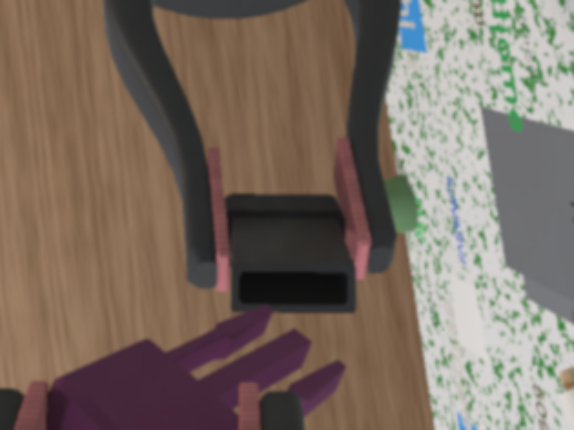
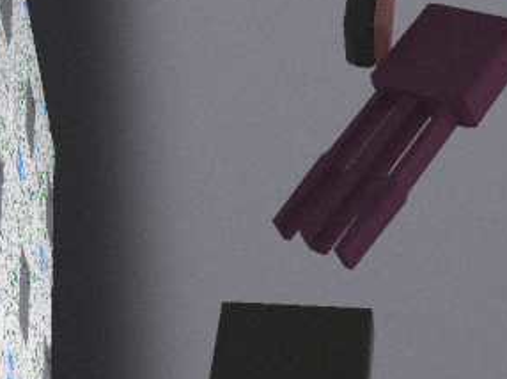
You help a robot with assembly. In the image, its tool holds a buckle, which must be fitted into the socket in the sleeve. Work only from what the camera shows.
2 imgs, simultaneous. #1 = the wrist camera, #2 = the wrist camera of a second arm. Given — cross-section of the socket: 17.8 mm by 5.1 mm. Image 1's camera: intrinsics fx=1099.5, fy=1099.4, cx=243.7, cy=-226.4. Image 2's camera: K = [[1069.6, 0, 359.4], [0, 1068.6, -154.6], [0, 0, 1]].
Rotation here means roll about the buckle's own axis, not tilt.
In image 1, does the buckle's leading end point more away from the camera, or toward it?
away
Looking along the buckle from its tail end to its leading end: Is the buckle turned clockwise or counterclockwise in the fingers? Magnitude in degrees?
25° clockwise
